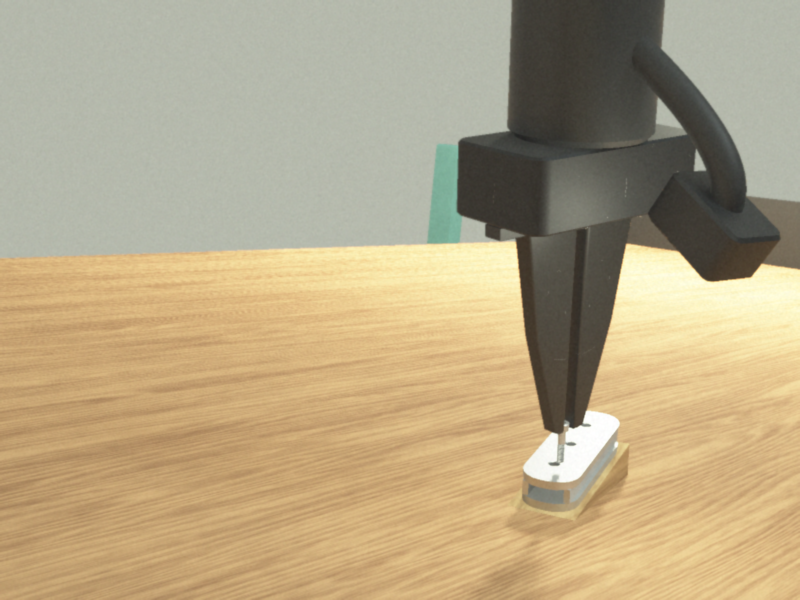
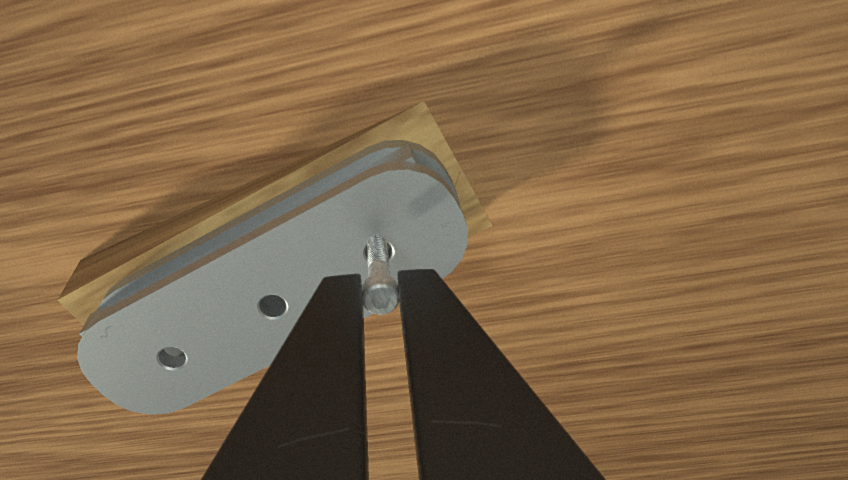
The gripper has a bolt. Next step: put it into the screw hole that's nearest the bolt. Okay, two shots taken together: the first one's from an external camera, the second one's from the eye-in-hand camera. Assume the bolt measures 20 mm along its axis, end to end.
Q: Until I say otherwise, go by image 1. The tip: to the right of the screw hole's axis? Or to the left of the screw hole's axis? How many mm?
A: Right, 2.9 mm
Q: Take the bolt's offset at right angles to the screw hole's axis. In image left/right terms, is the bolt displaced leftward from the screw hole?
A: No
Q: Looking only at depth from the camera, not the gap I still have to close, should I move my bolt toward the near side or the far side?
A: Toward the far side.
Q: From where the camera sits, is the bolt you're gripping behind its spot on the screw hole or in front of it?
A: In front
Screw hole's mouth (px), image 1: (554, 463)
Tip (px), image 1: (560, 461)
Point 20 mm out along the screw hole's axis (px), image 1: (556, 424)
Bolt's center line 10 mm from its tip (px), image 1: (561, 441)
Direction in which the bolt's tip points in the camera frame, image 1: [-0.01, 0.95, 0.31]
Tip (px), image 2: (376, 243)
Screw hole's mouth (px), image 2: (378, 252)
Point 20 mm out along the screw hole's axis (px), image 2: (383, 310)
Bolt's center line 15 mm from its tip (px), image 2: (379, 285)
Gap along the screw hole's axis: 2.6 mm
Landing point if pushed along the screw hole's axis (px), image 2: (376, 236)
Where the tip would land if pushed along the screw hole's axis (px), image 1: (560, 466)
